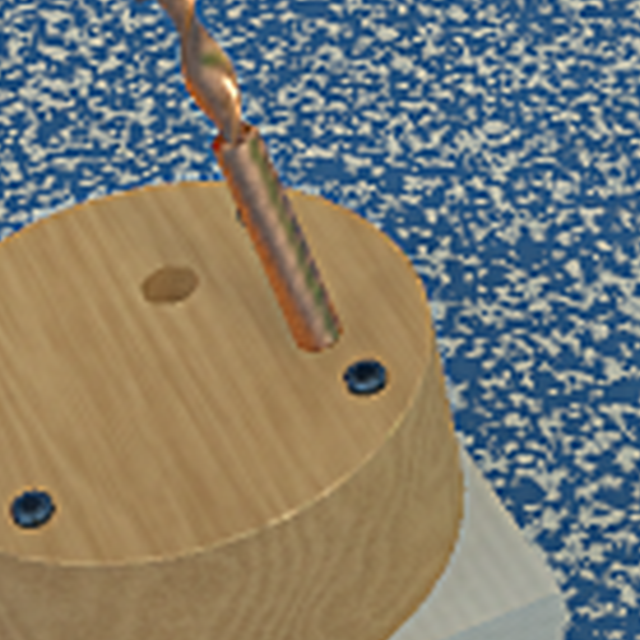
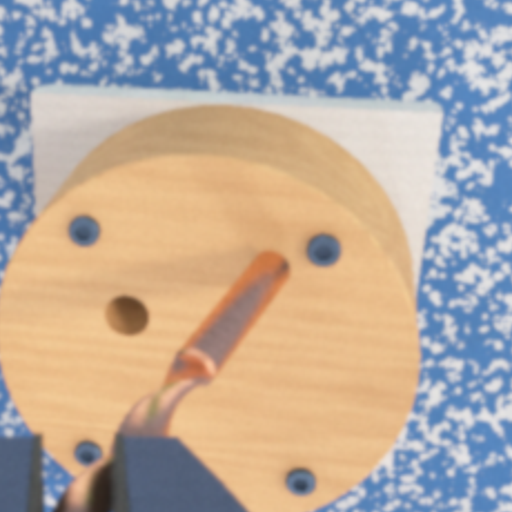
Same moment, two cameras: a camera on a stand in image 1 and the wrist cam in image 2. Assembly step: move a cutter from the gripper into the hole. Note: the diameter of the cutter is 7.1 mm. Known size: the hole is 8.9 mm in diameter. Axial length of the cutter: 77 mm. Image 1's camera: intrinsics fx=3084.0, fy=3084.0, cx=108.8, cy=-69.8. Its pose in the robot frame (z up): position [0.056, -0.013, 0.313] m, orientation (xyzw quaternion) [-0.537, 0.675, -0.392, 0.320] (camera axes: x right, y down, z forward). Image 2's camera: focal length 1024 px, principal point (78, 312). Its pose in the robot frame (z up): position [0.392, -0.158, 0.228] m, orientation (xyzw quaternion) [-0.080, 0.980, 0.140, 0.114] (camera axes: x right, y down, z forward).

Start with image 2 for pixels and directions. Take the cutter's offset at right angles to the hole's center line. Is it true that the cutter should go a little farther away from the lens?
Yes

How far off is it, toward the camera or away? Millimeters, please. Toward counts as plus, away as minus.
+20.7 mm

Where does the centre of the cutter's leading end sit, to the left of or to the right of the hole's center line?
right

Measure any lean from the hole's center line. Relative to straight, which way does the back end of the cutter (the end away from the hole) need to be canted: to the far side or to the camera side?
Camera side

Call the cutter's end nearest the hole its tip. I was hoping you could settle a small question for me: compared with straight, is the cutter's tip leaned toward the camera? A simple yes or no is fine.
Yes

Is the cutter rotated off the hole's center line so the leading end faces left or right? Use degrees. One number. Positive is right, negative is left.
14

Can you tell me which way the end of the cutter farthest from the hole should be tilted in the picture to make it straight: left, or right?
Right
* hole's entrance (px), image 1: (170, 285)
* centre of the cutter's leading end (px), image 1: (321, 341)
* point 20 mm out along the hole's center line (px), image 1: (143, 180)
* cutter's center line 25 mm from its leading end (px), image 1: (257, 191)
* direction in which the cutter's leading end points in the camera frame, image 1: [0.38, 0.88, 0.30]
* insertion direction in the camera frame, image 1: [0.21, 0.82, 0.53]
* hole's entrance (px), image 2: (126, 315)
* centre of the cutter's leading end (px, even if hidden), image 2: (273, 266)
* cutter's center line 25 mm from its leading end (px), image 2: (217, 338)
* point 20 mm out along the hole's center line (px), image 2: (103, 367)
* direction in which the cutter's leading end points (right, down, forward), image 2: [0.50, -0.49, 0.71]
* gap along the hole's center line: 2.7 mm
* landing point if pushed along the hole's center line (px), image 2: (274, 260)
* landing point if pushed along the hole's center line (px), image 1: (324, 355)

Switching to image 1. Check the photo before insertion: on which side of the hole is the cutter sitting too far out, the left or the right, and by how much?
The right, 19.5 mm
